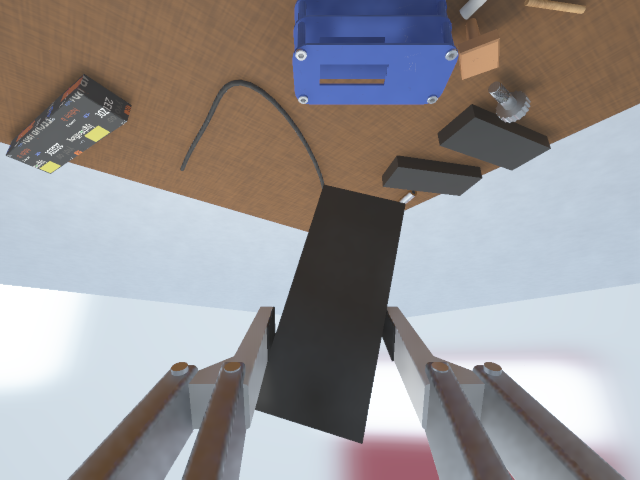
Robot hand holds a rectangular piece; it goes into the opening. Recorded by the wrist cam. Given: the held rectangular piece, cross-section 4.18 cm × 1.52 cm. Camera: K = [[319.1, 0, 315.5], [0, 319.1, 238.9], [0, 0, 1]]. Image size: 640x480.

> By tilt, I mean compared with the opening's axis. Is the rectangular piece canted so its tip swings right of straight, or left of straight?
Right

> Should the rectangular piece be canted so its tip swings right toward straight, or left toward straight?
Left

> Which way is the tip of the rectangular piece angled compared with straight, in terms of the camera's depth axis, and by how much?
Away from the camera, 6°
